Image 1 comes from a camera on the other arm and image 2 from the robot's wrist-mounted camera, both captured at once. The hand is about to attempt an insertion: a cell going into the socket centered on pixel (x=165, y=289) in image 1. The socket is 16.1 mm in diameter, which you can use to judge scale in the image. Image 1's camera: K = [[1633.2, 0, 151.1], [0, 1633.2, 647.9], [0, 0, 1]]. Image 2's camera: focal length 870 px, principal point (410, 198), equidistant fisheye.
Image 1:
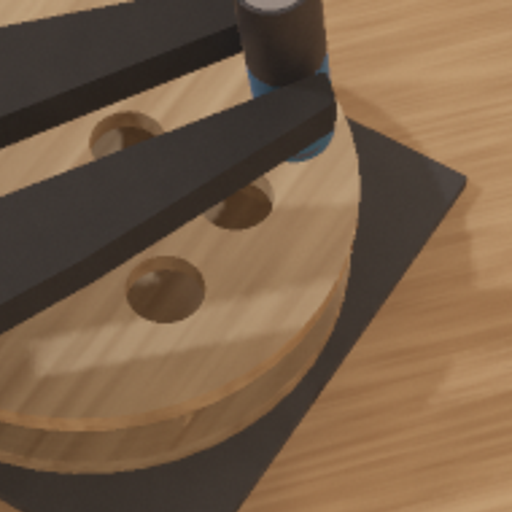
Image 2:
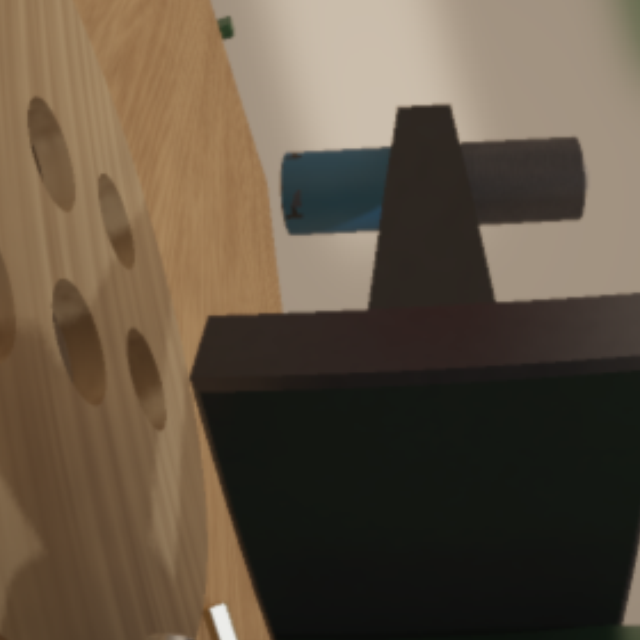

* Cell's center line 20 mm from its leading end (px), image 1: (288, 72)
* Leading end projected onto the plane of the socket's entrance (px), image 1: (288, 218)
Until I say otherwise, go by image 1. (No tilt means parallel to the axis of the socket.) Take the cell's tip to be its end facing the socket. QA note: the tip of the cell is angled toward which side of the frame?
Right
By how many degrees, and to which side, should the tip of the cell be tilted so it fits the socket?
8° to the left
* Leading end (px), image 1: (297, 128)
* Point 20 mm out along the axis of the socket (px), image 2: (272, 344)
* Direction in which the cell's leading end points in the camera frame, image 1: [0.16, 0.18, 0.97]
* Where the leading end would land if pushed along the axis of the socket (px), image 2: (138, 237)
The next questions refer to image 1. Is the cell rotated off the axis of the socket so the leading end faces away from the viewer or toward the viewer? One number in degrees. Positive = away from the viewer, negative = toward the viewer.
12
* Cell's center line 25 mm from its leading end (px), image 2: (433, 186)
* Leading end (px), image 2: (286, 194)
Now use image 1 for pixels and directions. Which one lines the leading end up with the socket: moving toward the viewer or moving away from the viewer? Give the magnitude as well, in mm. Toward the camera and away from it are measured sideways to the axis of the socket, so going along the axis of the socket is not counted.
18.1 mm toward
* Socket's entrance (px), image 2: (147, 379)
